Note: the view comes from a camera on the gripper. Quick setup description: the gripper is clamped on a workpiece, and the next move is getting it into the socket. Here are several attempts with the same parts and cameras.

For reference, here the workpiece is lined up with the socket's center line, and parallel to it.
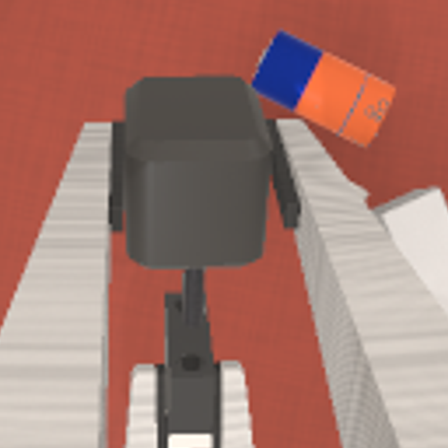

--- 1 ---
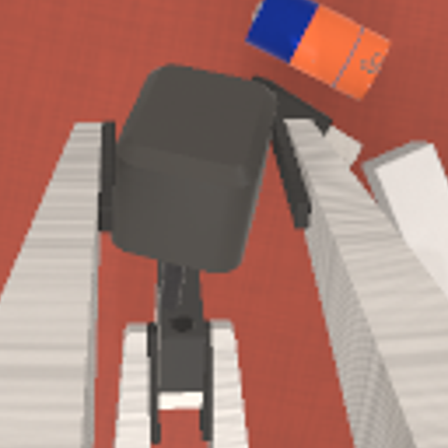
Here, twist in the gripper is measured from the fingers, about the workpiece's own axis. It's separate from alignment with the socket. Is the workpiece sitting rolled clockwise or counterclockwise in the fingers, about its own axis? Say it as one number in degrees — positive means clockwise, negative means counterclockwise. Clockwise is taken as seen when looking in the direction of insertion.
16
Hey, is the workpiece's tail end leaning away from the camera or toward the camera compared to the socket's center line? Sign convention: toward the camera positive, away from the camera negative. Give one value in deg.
7
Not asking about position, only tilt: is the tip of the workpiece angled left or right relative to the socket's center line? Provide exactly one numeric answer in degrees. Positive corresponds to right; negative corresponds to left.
-4
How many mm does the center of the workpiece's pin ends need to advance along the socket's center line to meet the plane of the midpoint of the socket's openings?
6.3 mm

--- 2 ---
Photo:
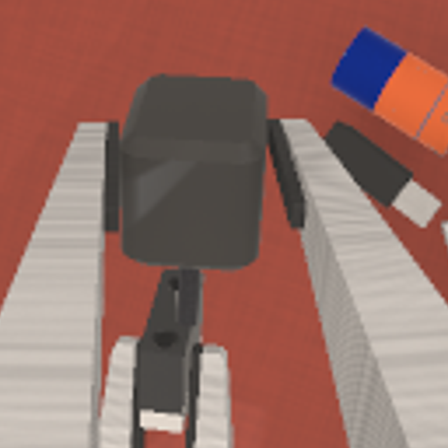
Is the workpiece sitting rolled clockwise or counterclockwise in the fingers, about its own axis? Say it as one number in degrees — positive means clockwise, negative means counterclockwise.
9
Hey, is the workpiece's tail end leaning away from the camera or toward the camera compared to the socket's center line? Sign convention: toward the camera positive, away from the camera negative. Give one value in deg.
0
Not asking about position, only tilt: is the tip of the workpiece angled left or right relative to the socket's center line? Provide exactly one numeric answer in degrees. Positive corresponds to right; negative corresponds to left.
0
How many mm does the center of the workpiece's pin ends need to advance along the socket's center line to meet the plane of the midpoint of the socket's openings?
5.0 mm

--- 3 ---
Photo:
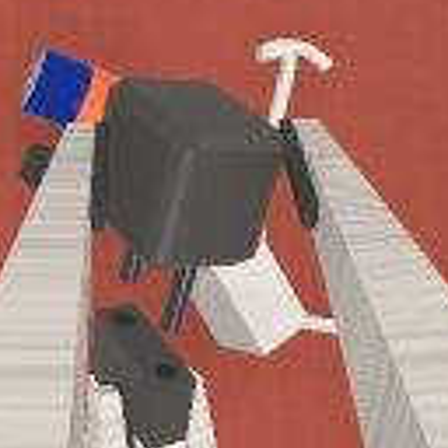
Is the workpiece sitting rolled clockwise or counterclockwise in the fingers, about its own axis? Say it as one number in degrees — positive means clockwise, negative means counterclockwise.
-26
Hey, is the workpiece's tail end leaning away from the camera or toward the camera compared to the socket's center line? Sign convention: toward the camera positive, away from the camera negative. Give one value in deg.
-5
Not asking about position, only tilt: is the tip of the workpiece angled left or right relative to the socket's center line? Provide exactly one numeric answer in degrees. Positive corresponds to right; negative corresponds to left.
-6
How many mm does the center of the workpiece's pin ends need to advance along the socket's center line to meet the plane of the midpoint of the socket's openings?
10.2 mm

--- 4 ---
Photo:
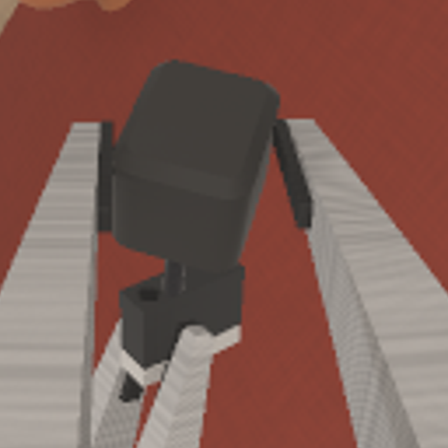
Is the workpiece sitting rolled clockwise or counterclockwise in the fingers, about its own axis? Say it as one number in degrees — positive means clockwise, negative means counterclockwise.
19
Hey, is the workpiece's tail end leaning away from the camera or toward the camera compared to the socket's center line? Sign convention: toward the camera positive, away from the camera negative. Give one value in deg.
18
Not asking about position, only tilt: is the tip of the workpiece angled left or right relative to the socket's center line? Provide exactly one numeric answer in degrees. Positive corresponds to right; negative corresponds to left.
-3
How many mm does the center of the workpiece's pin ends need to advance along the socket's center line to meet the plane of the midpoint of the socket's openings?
8.2 mm

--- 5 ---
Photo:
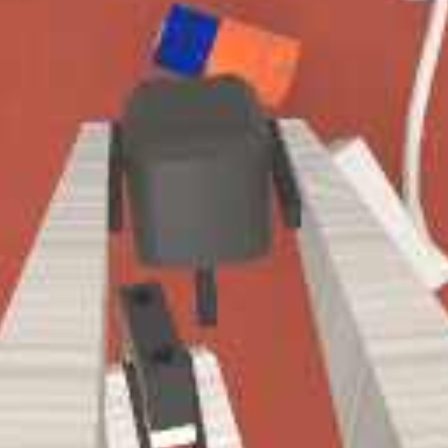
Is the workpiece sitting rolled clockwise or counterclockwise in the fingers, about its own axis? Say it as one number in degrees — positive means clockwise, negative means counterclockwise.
0
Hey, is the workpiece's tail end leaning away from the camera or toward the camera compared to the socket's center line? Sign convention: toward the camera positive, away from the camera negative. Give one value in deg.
-2
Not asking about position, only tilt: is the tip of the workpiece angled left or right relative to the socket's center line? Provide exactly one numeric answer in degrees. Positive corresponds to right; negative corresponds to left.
0
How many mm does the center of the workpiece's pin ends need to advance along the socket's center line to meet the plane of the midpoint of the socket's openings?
3.4 mm

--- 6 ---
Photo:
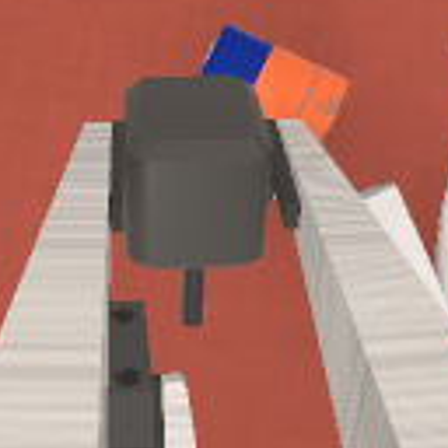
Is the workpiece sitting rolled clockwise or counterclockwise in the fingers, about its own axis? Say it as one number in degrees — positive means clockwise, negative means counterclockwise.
0
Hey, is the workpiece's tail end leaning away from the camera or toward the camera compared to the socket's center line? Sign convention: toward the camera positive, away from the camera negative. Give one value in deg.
0
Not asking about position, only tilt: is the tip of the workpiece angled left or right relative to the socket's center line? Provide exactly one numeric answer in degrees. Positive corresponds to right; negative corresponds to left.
0
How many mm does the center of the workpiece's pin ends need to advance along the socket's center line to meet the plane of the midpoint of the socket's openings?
5.0 mm
